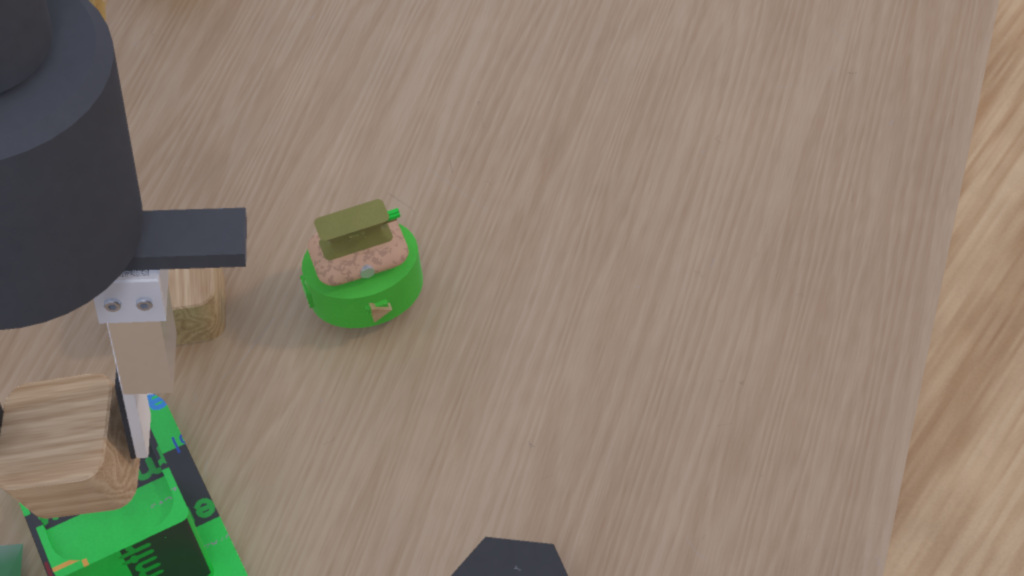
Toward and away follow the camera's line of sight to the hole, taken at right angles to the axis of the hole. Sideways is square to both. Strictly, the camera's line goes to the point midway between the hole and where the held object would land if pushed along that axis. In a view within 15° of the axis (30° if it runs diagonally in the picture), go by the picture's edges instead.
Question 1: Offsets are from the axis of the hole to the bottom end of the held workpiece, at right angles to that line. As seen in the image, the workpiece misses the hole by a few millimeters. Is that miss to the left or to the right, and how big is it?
To the right, 1 mm
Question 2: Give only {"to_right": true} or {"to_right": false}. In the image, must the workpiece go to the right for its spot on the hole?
{"to_right": false}
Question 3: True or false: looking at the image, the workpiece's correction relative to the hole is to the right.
False
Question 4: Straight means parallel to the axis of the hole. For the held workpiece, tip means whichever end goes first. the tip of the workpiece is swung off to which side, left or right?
right
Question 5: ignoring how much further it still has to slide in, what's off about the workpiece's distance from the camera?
it's too close
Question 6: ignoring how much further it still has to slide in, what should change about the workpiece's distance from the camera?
make it farther
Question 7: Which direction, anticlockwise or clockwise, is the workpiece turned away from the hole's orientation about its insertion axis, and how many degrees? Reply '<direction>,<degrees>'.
clockwise,27
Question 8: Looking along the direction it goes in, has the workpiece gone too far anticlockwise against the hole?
No
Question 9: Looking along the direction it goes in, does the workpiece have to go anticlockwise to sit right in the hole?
Yes
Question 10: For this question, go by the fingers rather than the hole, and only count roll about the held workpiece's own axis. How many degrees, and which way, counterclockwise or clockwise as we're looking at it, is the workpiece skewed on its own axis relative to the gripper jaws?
3 degrees clockwise
